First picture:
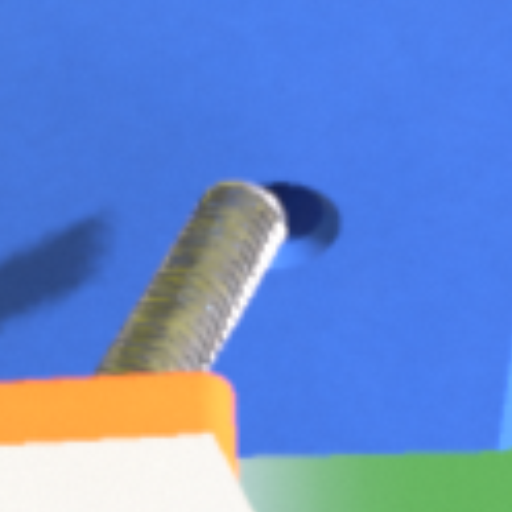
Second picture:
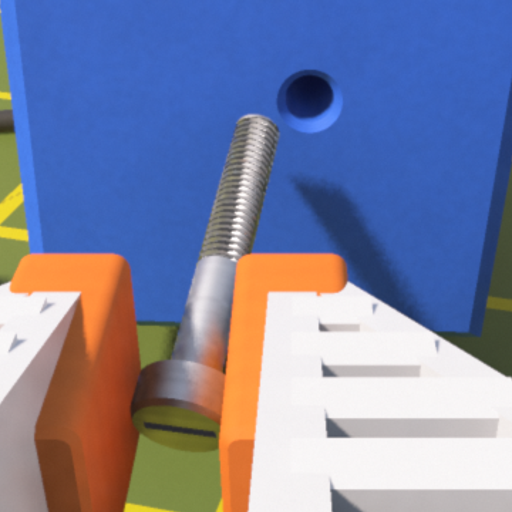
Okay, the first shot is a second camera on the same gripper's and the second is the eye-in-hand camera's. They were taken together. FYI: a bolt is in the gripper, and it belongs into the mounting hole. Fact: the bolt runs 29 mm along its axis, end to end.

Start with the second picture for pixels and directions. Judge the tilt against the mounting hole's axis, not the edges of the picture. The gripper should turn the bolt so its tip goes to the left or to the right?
So the tip goes to the left.
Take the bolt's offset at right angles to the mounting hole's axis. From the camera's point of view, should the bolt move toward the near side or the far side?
Toward the near side.
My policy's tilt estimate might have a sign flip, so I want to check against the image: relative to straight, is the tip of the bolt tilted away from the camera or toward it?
The tip is tilted toward the camera.
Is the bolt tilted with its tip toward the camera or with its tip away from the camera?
It's tilted 23° with its tip toward the camera.
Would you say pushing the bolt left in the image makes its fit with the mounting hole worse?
Yes
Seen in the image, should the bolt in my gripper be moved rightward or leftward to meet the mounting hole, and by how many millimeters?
Rightward, 4.4 mm
